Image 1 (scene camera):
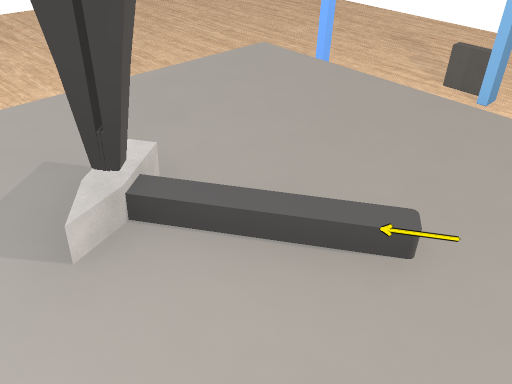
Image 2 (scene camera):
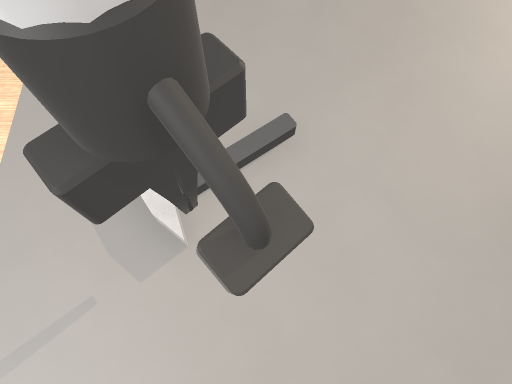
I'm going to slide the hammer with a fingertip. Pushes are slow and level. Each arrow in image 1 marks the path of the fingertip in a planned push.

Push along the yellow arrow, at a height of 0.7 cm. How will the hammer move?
It slides along with almost no turn.
